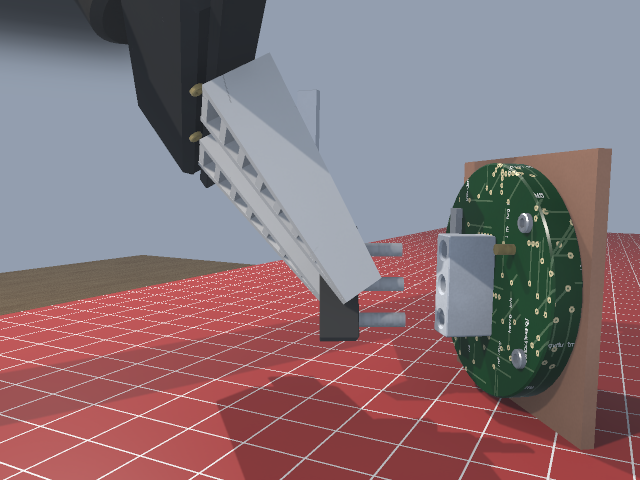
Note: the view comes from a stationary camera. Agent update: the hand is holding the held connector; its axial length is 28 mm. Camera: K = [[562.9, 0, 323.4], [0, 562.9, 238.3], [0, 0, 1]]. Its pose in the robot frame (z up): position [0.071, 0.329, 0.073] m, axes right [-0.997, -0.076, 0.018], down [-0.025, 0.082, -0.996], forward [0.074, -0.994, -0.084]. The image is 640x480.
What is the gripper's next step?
Tilt the held connector's tail end 10° nearer to the camera, pivoting on its leading end. Turn it 21° clockwise, as seen from its tail end. Shift the held connector 3.2 mm further from the camera. Then slide it straight in.
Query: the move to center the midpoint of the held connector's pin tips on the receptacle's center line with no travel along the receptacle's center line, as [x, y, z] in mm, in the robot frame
[0.8, -3.0, -0.9]
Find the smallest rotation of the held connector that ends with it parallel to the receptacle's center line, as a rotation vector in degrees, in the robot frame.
[0, -1, 10]
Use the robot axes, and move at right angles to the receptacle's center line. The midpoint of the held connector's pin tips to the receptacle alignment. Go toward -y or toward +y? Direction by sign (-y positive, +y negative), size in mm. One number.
3.0
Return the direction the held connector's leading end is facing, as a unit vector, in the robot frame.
[-1.00, -0.09, 0.02]
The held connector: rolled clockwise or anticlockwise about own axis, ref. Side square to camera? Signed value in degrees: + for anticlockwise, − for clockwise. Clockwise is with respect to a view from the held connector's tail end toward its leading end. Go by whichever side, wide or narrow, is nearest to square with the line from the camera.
11
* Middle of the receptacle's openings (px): (441, 284)
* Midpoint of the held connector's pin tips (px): (403, 284)
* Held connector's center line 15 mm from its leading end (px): (358, 284)
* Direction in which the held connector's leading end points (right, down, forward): [1.00, 0.00, 0.01]
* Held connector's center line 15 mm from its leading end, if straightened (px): (360, 284)
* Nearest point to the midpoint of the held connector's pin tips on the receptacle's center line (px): (400, 285)
